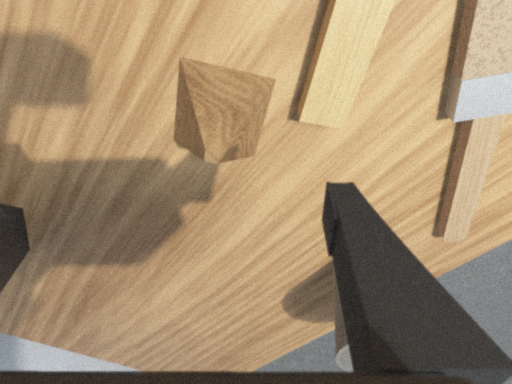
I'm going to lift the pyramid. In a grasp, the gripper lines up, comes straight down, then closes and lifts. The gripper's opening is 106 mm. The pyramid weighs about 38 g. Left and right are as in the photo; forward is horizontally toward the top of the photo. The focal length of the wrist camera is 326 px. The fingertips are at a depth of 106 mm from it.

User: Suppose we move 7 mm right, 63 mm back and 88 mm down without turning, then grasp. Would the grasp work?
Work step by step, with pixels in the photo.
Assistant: Open fingertips: (140, 184) and (301, 180)
Their height above the table: 27 mm
Way in: clear.
Between the pads: nothing. They close 10 mm to the side of it.
Answer: No
